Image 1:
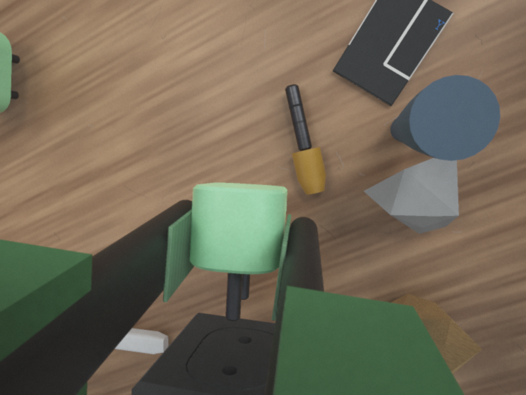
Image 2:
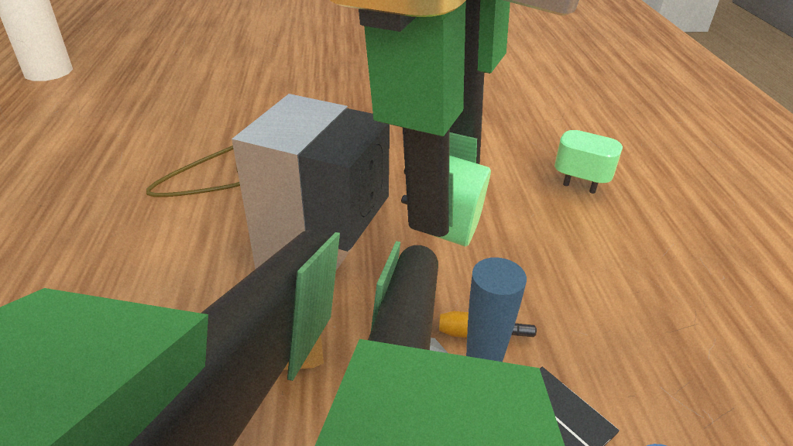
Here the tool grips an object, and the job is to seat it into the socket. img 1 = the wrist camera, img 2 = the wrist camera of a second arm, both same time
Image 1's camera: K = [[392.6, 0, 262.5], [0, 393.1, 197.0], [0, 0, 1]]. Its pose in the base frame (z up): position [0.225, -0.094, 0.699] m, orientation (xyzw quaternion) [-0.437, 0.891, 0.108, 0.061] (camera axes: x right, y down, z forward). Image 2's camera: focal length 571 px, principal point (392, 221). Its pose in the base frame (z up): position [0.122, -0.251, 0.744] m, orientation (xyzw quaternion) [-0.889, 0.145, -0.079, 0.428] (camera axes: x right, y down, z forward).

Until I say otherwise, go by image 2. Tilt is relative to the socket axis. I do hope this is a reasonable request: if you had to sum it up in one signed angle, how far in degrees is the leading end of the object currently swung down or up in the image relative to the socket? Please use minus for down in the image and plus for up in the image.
+3.8°
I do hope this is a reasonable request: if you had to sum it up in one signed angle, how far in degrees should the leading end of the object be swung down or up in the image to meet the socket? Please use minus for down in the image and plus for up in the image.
-3.8°
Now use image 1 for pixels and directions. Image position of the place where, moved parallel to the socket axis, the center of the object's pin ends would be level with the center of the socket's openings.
(236, 358)
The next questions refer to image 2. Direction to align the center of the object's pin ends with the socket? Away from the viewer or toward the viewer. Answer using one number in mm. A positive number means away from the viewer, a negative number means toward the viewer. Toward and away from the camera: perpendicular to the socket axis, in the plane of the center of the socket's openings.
+1.7
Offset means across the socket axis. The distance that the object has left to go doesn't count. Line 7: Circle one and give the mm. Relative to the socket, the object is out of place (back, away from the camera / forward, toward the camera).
Forward, toward the camera, 1.7 mm
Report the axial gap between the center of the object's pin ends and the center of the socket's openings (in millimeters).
17.4 mm
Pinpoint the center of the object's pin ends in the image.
(403, 184)
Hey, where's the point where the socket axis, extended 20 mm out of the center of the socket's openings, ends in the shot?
(408, 190)
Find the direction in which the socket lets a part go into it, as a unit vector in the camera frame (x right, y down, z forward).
[-0.92, -0.25, 0.29]
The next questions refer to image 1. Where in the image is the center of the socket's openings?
(237, 354)
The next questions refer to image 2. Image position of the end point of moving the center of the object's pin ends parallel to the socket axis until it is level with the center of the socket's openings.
(371, 176)
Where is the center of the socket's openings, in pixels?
(371, 180)
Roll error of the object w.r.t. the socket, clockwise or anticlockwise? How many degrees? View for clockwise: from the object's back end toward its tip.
Anticlockwise, 5.9°
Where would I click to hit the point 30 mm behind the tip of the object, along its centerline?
(462, 203)
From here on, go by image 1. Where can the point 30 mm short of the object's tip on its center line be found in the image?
(243, 213)
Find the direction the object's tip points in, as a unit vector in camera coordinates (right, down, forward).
[-0.06, 1.00, 0.07]
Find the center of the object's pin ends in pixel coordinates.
(238, 307)
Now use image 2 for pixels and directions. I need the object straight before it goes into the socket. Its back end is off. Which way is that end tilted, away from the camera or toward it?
Away from the camera.
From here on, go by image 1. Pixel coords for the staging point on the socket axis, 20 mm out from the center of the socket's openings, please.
(240, 296)
